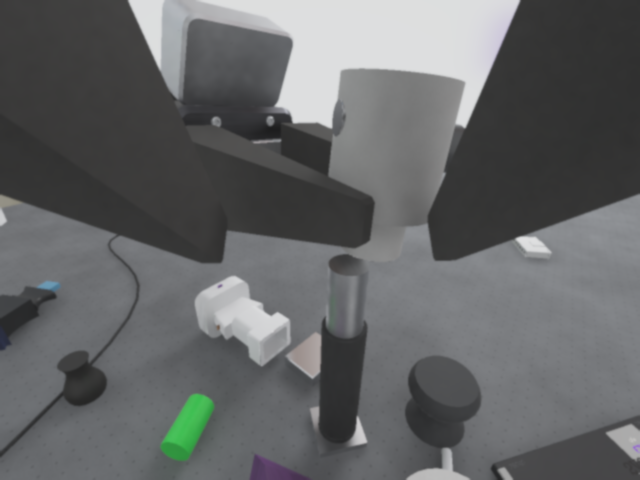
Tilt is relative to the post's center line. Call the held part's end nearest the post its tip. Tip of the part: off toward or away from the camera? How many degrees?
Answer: Toward, 6.1°

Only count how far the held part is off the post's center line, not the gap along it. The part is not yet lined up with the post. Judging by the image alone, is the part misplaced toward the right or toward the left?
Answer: Toward the right

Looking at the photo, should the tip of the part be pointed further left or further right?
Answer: It should be pointed further right.

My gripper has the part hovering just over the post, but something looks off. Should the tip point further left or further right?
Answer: Further right.

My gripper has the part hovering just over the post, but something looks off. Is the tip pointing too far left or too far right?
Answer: Too far left.
